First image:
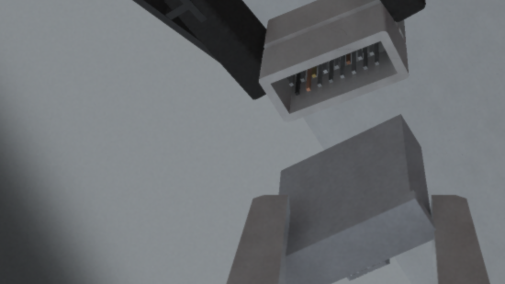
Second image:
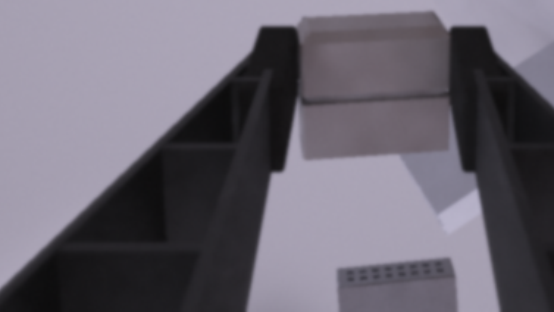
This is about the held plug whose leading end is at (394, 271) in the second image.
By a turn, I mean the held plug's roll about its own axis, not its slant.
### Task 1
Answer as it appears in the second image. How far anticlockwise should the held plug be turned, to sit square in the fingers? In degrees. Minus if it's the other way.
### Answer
28
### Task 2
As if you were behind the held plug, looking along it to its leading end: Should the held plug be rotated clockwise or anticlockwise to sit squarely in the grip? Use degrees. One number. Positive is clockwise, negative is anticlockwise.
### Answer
28
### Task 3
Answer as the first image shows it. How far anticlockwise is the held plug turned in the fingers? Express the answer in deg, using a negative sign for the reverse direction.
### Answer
28
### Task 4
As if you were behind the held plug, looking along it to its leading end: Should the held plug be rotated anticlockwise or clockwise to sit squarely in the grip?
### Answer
clockwise
